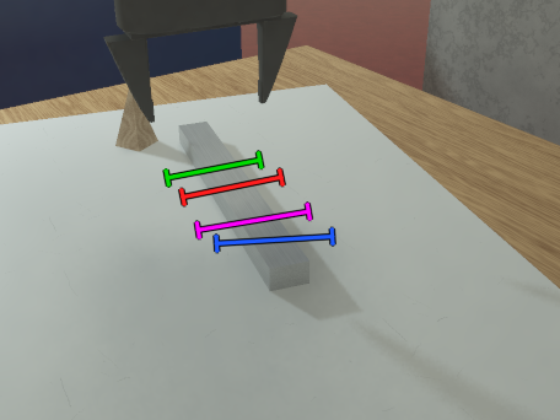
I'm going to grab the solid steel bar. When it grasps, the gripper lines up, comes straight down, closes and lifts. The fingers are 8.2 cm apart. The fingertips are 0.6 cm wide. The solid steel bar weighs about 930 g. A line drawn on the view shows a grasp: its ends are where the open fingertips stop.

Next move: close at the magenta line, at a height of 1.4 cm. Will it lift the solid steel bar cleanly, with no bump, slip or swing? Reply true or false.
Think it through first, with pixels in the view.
Open fingertips: (198, 230) and (308, 211)
Way in: clear.
The fingers overlap it by 0.3 cm from their tips.
Width at the pads: 2.6 cm
Once gripped, the pads press on it head-on.
Weight: about 930 g
Center of mass: (232, 190), 6.0 cm horizontally from the middle of where it's gripped
That's more twist than the pads can resist.
Answer: false
